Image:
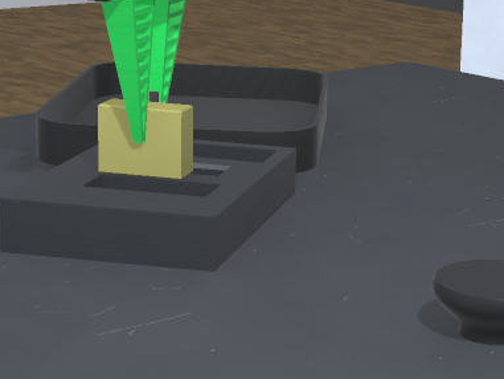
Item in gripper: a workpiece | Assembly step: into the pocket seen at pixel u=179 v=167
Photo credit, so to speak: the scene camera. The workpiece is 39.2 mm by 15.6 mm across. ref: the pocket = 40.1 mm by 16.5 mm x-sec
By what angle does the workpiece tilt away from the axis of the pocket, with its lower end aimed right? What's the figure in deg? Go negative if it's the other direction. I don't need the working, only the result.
0

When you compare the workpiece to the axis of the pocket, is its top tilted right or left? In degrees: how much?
0°

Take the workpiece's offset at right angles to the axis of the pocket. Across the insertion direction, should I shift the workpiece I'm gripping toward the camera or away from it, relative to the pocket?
I should shift it away from the camera.
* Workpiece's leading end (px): (146, 172)
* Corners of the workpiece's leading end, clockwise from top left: (100, 172), (112, 165), (190, 172), (180, 179)
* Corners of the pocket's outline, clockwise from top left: (131, 167), (144, 159), (226, 166), (215, 174)
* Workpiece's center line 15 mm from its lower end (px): (146, 141)
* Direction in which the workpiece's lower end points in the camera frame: [-0.06, 0.97, 0.24]
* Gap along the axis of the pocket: 0.0 cm
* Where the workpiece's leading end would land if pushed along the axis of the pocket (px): (146, 173)
